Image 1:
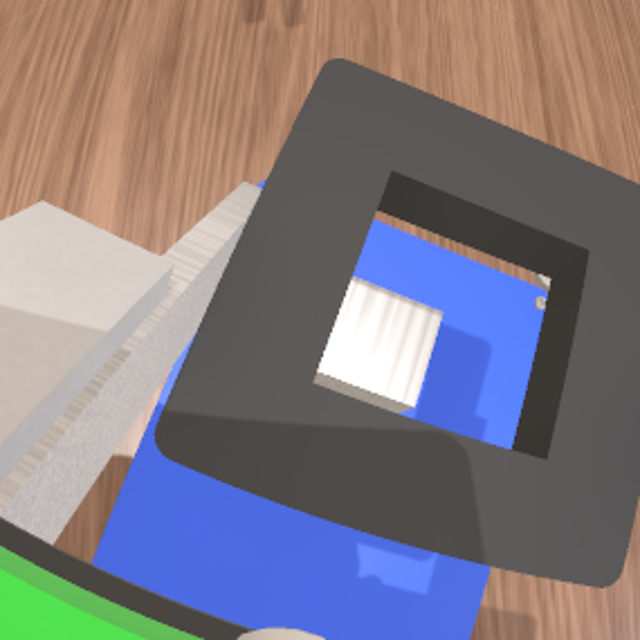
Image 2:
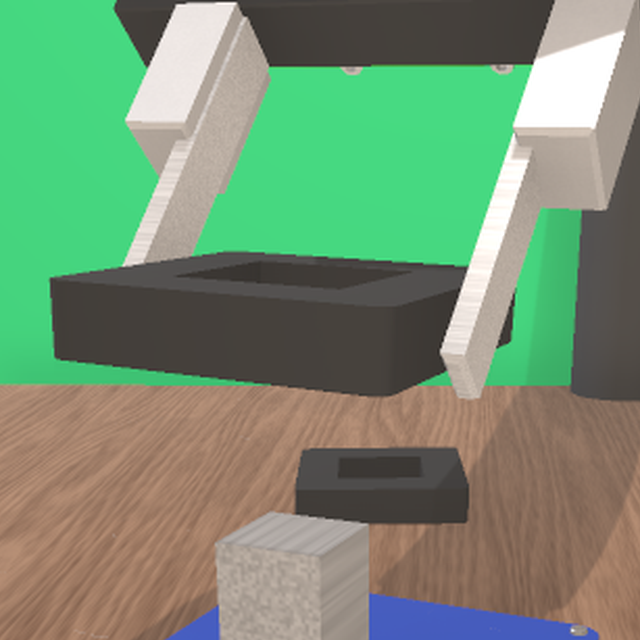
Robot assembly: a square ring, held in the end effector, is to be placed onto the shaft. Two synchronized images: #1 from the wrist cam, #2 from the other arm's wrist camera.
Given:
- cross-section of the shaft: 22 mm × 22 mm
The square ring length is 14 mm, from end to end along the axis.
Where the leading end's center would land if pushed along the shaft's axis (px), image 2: (299, 522)
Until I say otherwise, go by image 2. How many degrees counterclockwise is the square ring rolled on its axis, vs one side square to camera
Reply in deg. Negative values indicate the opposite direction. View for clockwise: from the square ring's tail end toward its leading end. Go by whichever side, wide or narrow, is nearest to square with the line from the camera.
-27
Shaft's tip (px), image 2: (293, 533)
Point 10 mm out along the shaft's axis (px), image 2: (291, 482)
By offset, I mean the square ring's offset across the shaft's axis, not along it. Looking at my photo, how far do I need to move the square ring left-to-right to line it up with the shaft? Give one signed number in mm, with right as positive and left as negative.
-1.3 mm
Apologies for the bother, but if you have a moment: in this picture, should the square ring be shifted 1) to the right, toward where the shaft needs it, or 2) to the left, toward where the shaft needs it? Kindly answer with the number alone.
2
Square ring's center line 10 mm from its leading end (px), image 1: (458, 319)
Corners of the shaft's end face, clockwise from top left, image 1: (349, 274), (443, 312), (414, 407), (313, 369)
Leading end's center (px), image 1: (437, 335)
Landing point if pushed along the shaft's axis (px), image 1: (380, 372)
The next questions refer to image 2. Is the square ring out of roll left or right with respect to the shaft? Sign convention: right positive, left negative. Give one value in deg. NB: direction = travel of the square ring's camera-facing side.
0
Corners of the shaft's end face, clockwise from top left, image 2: (215, 542), (270, 511), (368, 523), (319, 557)
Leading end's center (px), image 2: (295, 349)
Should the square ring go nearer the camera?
Yes
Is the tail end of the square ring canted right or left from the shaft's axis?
Right
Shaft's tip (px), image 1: (381, 340)
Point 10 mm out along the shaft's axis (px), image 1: (395, 329)
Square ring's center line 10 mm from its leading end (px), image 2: (296, 294)
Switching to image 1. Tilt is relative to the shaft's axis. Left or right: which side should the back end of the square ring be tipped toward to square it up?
Right
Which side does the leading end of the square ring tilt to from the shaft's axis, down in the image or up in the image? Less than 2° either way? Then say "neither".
neither
